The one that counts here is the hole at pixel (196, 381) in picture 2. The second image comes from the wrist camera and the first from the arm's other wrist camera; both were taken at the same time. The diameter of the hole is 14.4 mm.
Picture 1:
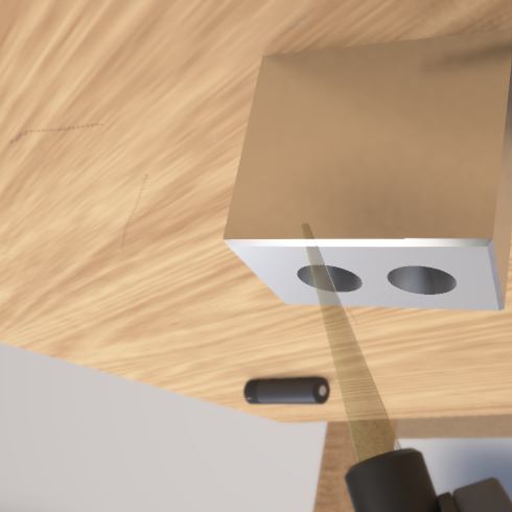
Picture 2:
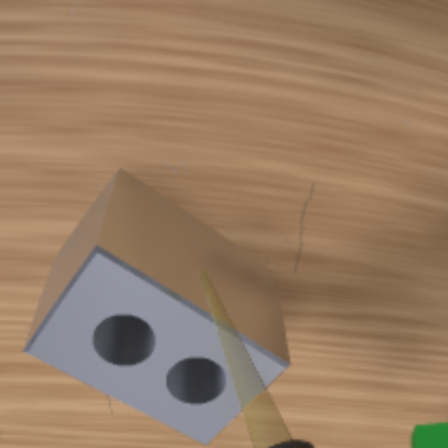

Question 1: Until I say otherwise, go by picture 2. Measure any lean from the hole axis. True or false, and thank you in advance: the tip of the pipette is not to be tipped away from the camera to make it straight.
False
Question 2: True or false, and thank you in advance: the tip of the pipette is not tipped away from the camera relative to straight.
True
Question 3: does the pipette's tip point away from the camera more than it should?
no
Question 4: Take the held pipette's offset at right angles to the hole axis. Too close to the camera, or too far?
Too close.
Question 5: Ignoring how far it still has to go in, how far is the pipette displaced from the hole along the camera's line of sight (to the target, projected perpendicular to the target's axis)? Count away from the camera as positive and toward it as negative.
-29.7 mm
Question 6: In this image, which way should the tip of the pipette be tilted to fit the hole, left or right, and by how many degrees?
Right, 17 degrees
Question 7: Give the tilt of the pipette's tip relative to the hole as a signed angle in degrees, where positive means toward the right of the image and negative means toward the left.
-17°
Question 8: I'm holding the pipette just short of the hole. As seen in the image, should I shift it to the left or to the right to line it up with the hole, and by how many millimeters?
To the left, 1.4 mm
